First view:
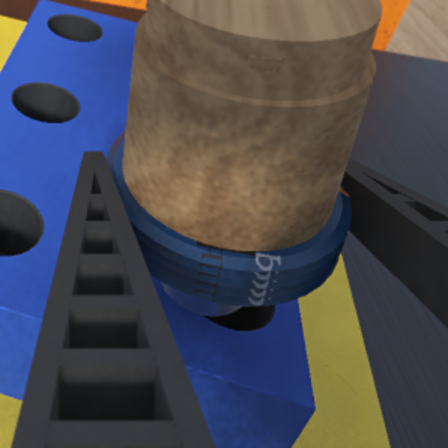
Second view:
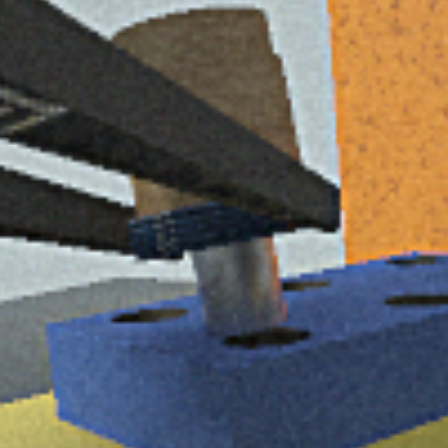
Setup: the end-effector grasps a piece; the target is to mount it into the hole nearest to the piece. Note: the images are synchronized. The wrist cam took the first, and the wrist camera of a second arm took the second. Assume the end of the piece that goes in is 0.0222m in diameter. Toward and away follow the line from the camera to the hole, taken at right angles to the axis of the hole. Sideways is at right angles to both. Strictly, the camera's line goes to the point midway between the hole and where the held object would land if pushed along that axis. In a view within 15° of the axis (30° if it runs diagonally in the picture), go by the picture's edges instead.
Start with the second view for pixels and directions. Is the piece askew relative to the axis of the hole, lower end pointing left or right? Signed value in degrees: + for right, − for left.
+6.4
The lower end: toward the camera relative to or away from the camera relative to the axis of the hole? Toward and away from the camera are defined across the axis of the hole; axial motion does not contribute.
away
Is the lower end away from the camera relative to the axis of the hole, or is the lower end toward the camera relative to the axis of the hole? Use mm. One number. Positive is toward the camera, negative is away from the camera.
-4.5
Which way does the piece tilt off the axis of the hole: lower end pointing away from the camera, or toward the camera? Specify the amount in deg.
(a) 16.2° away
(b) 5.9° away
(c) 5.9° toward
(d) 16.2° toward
c
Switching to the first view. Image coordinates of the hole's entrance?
(226, 288)
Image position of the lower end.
(202, 280)
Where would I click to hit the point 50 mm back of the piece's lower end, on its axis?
(235, 115)
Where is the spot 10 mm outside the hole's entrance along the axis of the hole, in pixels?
(238, 261)
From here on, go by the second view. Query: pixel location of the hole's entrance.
(266, 337)
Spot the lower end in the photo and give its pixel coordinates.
(248, 329)
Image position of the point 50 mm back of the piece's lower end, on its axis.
(210, 143)
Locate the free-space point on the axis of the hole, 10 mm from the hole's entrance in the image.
(263, 300)
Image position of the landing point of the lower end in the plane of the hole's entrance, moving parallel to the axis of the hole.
(249, 335)
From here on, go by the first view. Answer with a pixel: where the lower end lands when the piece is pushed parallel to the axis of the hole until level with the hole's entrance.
(200, 284)
